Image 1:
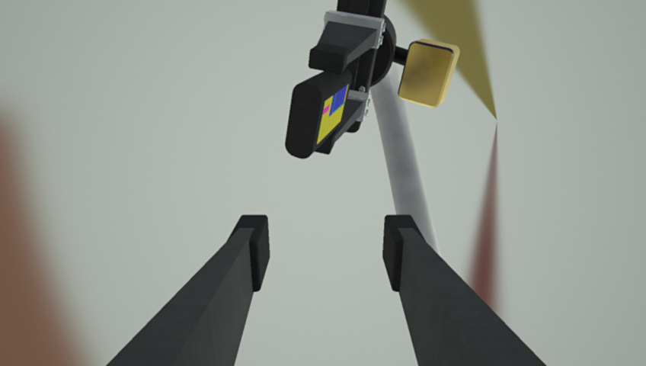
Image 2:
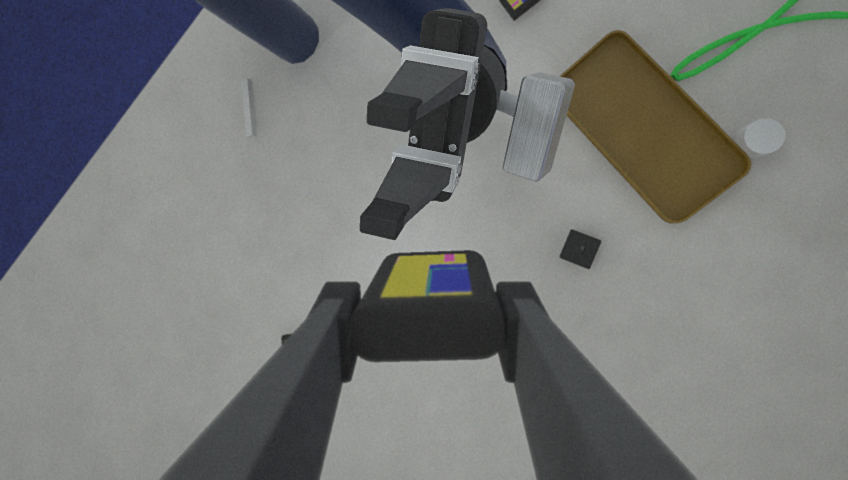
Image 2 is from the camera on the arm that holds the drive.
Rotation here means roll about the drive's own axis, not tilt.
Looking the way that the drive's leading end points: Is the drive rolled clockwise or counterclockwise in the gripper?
counterclockwise
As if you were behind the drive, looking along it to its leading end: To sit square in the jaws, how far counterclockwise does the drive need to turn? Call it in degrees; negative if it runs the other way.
-3
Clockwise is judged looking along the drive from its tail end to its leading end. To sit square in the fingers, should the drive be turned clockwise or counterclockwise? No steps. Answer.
clockwise
